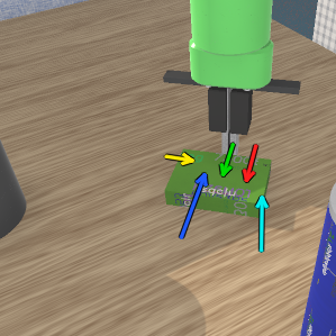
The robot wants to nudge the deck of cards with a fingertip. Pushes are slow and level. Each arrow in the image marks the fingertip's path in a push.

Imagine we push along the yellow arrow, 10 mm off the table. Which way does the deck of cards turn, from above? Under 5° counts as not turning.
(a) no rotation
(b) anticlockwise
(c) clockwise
c
